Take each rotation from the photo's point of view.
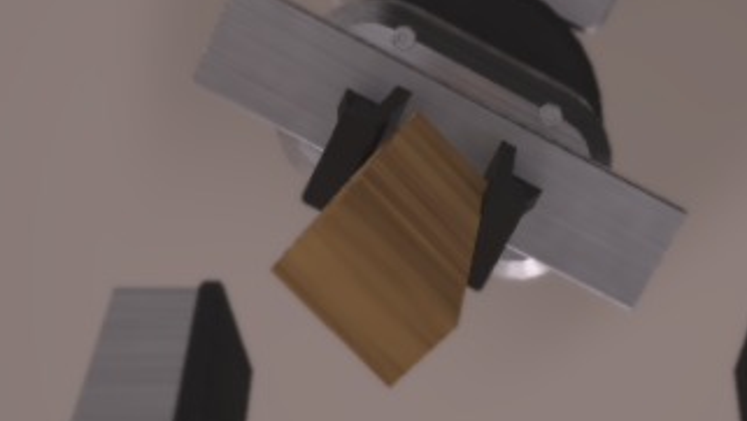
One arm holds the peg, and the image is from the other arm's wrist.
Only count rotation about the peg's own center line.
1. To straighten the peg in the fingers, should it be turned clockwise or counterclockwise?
counterclockwise
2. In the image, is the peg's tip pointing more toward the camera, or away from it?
toward
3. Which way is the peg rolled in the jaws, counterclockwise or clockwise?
clockwise
